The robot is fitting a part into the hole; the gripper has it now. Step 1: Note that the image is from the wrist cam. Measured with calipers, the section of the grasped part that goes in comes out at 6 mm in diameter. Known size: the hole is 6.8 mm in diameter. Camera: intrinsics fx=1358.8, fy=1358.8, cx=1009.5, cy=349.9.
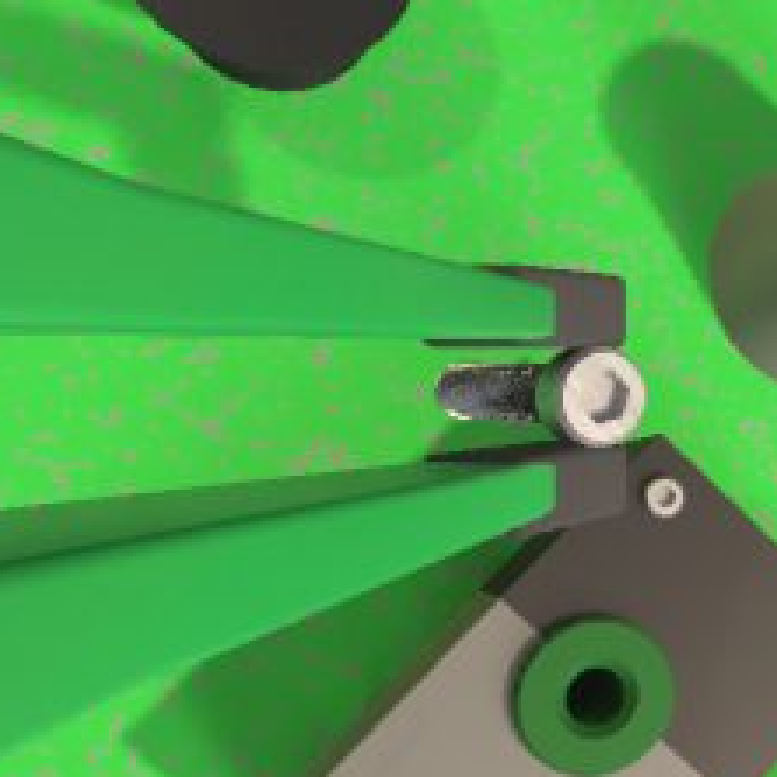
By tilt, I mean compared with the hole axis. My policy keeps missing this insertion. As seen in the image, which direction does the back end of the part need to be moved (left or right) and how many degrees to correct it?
Left, 19 degrees
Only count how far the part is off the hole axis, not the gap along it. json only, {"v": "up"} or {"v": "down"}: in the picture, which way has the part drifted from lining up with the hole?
{"v": "up"}
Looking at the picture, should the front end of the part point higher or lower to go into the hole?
lower
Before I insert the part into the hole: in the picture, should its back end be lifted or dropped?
Lifted
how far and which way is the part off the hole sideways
17 mm left
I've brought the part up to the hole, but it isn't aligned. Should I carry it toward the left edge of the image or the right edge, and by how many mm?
The right edge, 17 mm
